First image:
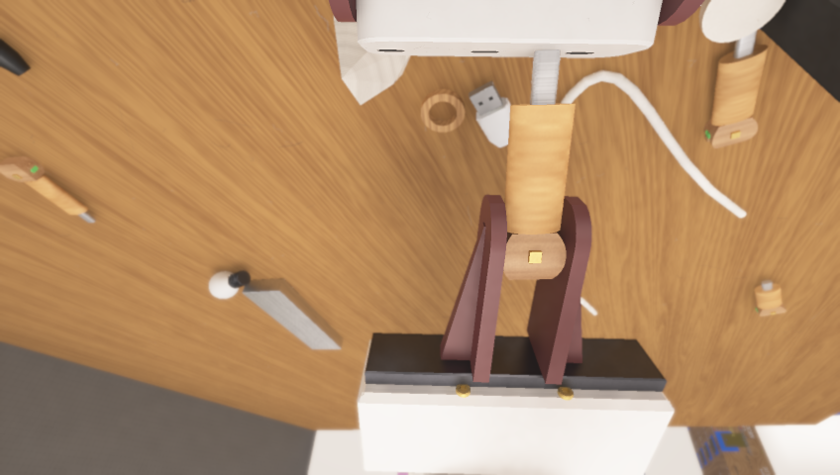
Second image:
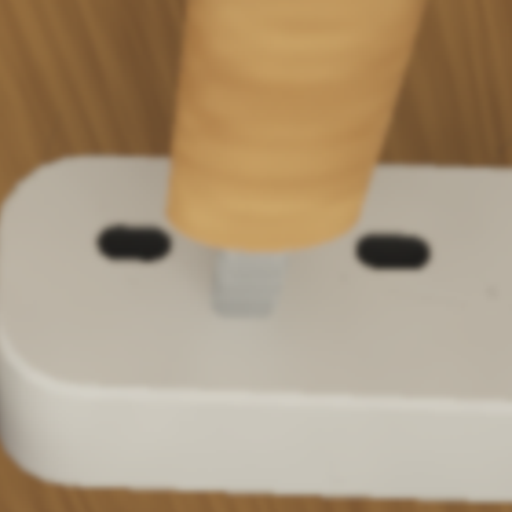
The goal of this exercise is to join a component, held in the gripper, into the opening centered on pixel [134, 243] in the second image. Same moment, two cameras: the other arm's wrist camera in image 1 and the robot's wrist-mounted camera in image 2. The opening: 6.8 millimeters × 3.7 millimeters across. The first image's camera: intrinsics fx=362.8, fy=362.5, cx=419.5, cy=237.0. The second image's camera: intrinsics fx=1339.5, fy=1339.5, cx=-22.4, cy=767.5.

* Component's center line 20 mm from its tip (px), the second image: (276, 142)
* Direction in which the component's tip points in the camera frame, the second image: [0.06, 0.31, 0.95]
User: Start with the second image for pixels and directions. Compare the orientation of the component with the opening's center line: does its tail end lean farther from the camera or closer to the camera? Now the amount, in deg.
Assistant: 1° farther
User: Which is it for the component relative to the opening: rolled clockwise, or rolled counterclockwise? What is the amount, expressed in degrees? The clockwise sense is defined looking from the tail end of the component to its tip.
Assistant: 0°
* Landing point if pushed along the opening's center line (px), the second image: (242, 306)
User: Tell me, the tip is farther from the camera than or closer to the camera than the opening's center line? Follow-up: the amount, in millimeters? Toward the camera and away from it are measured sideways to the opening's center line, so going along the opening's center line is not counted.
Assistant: 4.6 mm closer
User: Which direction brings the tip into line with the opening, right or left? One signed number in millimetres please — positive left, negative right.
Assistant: 11.2
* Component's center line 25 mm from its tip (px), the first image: (538, 155)
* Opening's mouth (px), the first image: (579, 53)
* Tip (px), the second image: (243, 304)
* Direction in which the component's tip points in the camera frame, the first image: [-0.03, -0.93, -0.38]
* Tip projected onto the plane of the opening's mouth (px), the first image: (547, 49)
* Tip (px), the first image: (547, 50)
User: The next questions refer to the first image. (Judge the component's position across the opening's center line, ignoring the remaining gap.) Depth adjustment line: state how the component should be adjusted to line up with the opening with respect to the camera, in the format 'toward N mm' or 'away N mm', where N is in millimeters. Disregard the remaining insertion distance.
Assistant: away 9.4 mm
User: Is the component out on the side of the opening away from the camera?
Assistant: No
